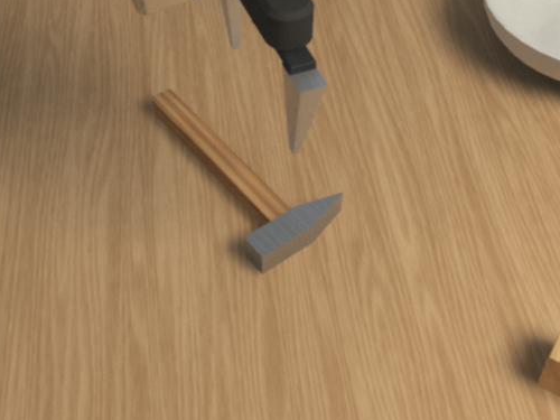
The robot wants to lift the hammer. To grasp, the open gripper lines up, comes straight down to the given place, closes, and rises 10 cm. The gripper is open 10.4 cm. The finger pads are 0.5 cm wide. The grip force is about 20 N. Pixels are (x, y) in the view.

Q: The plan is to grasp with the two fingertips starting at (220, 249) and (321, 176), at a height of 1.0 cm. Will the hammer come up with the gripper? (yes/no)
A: yes
